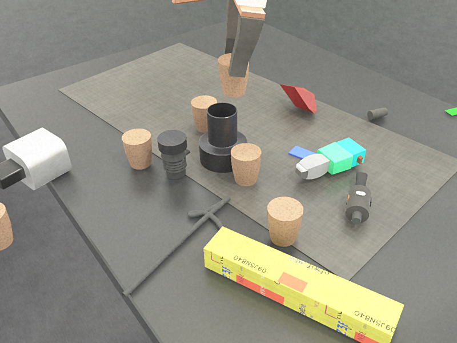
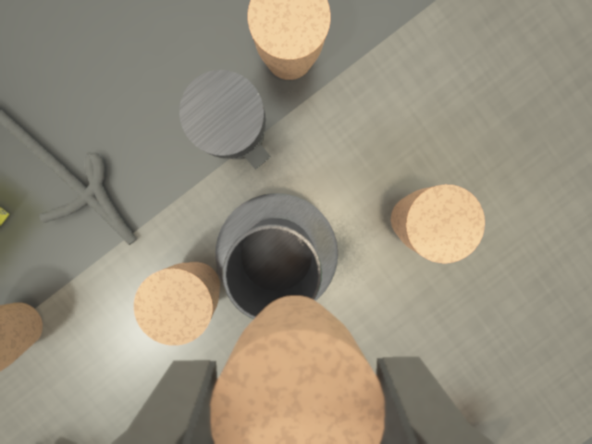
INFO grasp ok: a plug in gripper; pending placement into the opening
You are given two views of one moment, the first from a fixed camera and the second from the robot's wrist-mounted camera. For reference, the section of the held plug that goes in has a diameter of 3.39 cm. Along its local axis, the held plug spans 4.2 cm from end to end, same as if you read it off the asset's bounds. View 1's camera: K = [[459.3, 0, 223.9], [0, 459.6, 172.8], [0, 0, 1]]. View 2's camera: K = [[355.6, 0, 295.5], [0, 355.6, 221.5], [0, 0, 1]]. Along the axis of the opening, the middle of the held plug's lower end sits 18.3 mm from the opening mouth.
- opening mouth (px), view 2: (272, 274)
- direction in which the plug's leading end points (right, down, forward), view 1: [0.02, 0.78, 0.62]
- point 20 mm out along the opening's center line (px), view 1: (221, 95)
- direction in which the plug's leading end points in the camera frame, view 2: [-0.02, -0.07, 1.00]
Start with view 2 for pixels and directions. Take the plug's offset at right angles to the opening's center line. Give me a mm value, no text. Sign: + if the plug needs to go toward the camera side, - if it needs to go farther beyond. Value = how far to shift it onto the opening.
15.6
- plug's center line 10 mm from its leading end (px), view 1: (233, 84)
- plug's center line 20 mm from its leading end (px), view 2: (296, 365)
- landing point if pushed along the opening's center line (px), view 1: (234, 105)
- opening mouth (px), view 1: (221, 109)
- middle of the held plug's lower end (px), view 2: (295, 336)
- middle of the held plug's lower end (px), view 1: (234, 92)
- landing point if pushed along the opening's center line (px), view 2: (294, 317)
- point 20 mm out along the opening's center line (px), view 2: (269, 288)
